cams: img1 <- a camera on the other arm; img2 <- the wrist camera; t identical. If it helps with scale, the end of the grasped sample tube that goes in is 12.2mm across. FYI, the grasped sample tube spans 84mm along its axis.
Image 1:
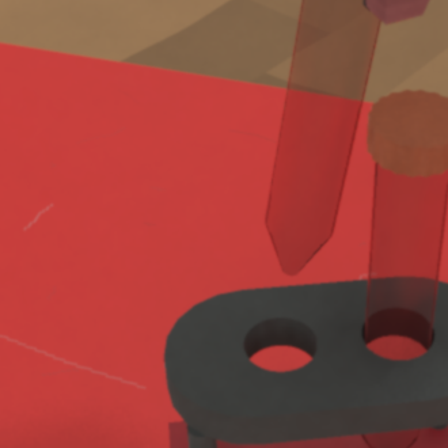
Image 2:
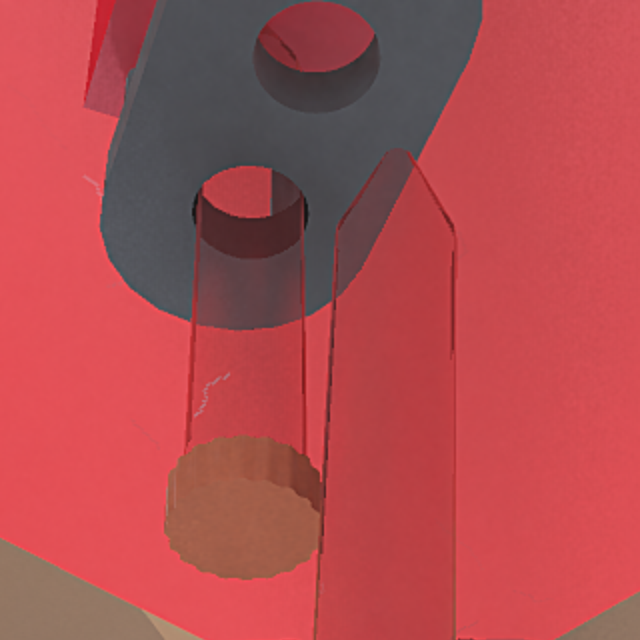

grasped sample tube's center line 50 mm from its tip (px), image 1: (338, 25)
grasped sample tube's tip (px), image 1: (290, 270)
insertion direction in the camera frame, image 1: [-0.03, 0.70, 0.71]
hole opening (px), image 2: (316, 59)
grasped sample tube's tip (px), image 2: (398, 159)
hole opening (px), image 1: (280, 343)
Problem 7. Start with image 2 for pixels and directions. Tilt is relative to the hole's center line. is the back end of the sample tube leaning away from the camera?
yes
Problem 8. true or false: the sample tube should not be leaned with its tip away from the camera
false
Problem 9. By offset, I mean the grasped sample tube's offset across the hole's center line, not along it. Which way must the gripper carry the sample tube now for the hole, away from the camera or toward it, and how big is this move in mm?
Toward the camera, 6.8 mm.
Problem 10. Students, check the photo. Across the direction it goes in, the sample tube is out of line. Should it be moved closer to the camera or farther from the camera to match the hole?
Closer
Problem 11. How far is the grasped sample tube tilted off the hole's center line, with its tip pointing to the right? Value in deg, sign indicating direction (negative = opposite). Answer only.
4
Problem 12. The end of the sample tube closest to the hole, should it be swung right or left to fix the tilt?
It should be swung left.
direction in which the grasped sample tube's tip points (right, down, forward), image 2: [0.05, -0.86, 0.51]
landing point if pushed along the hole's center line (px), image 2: (394, 110)
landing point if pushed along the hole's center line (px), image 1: (290, 303)
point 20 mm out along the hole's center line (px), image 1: (279, 260)
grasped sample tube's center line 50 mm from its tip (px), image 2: (386, 574)
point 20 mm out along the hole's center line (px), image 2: (319, 180)
